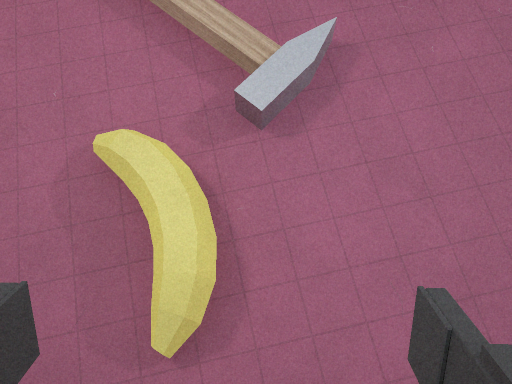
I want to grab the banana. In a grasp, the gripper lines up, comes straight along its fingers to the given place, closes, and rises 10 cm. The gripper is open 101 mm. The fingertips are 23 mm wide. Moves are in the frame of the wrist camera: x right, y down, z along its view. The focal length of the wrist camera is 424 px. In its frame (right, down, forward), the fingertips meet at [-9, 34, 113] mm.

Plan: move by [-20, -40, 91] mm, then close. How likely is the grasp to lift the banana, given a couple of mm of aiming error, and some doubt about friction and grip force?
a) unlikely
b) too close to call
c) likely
b
